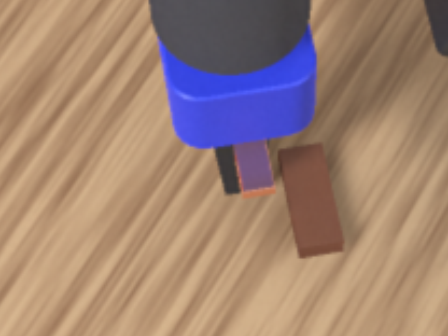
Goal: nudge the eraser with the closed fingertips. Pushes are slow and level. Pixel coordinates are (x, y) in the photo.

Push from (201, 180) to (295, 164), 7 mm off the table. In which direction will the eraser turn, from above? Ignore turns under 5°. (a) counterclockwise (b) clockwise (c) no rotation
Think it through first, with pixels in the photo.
In the photo, it goes mostly right.
The center of mass is at (310, 200).
The push's line passes above the center of mass.
Pushing right, above the center of mass, turns it clockwise.
Answer: b
